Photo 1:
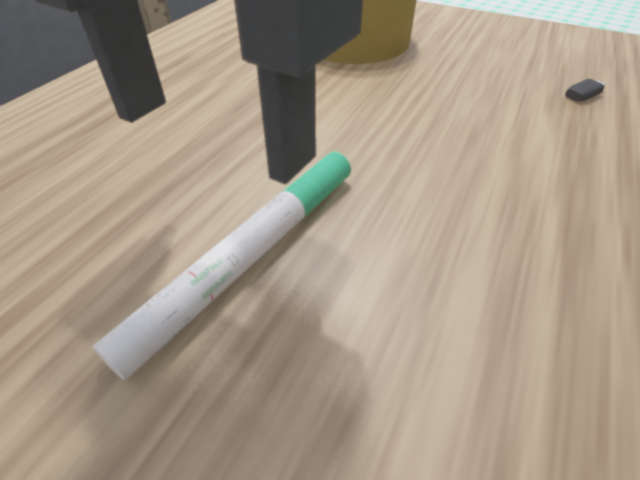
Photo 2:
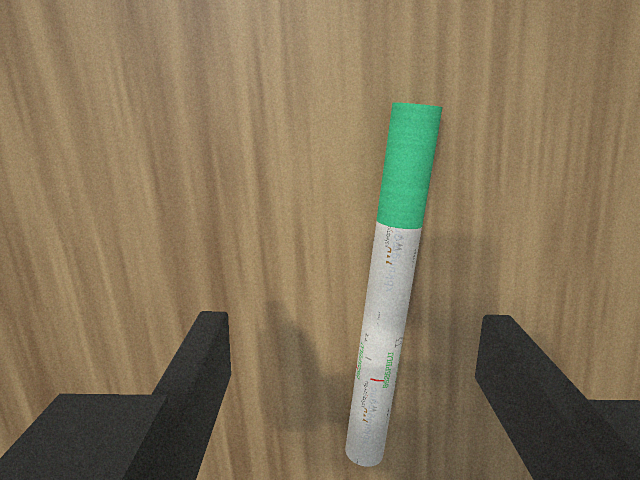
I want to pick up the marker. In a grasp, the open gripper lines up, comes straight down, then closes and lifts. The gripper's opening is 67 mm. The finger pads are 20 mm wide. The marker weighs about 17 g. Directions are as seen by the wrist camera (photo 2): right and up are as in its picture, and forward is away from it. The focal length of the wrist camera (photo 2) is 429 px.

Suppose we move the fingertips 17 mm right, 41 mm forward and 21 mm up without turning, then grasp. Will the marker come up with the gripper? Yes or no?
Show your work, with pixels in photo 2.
Open fingertips: (300, 258) and (482, 261)
Their height above the table: 6 mm
Way in: clear.
The fingers overlap it by 10 mm from their tips.
Width at the pads: 16 mm
Once gripped, the pads press on it head-on.
Weight: about 17 g
Center of mass: (387, 299), 15 mm horizontally from the middle of where it's gripped
The pads can hold that.
Answer: Yes

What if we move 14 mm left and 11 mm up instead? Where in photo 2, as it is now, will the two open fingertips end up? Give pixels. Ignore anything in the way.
(179, 303) and (426, 306)

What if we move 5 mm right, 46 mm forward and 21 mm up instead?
(270, 259) and (446, 261)

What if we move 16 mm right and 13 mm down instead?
(290, 389) and (537, 392)
